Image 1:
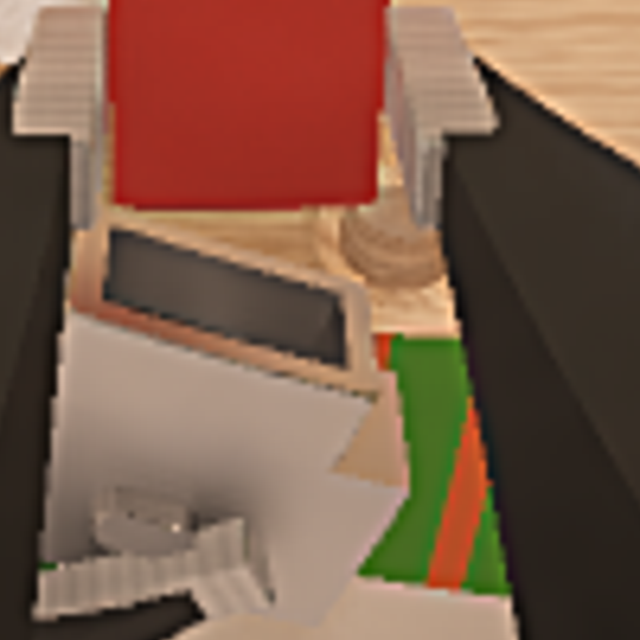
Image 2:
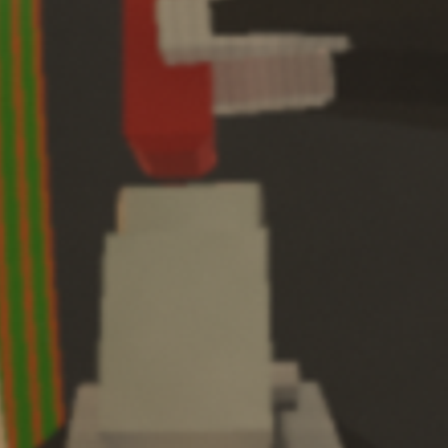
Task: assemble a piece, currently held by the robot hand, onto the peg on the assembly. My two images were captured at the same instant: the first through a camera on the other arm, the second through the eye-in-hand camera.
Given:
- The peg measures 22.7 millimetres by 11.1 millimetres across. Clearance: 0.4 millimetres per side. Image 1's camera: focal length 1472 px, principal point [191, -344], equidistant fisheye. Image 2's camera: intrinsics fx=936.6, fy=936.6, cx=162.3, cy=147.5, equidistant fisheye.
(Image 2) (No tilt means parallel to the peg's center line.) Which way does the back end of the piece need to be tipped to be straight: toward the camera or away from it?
The back end needs to be tipped away from the camera.

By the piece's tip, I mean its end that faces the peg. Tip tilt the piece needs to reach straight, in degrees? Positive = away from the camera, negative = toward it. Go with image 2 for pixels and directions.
-20°

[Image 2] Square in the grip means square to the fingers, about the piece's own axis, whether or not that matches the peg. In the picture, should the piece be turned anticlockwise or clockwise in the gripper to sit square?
clockwise

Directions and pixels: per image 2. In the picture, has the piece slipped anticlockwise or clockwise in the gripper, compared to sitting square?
anticlockwise

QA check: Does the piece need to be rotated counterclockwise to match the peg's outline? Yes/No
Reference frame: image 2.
No
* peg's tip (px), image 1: [242, 188]
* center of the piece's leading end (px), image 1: [227, 297]
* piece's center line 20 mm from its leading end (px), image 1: [155, 440]
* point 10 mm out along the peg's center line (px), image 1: [241, 274]
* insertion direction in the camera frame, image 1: [0.00, -0.97, -0.23]
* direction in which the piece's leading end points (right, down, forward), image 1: [0.34, -0.91, -0.22]
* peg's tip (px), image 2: [173, 165]
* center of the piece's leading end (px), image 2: [199, 237]
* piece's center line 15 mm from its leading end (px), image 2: [199, 342]
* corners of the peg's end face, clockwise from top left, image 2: [141, 152], [197, 151], [201, 176], [153, 177]
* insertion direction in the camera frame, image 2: [-0.01, -0.98, 0.20]
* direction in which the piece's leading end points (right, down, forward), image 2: [0.02, -0.85, 0.52]
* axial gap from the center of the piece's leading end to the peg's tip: 10.2 mm
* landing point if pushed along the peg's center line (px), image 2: [197, 162]
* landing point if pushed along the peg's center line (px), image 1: [229, 209]

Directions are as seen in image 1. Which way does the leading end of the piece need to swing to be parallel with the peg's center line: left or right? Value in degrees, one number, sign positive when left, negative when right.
20
